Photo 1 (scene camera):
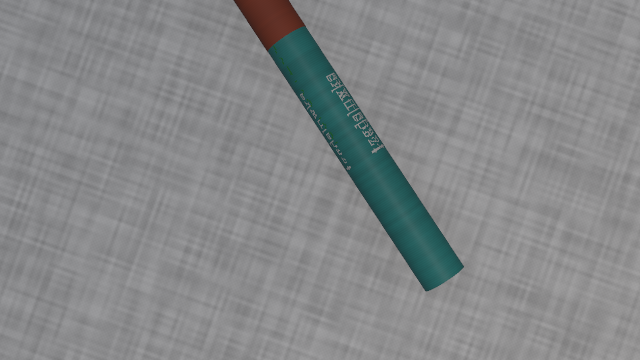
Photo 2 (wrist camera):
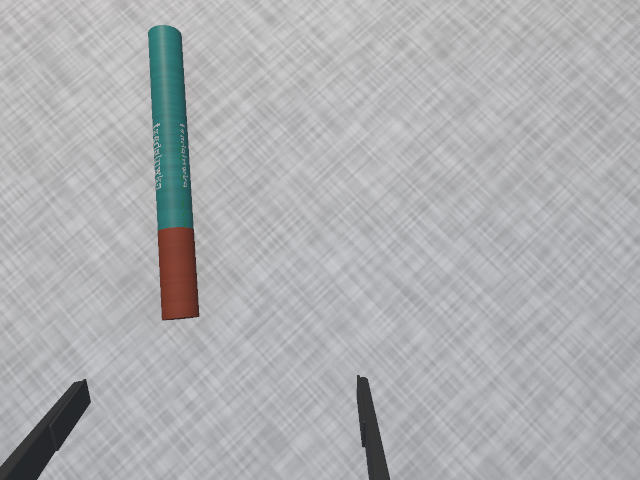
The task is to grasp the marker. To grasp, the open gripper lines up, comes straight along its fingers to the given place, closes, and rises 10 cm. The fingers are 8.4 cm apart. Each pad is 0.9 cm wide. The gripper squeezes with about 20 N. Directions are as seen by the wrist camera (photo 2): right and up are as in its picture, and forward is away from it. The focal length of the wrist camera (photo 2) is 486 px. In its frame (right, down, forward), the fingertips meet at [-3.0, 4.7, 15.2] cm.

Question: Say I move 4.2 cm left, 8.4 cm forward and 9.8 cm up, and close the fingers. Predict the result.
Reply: It's held firmly, and lifts cleanly.
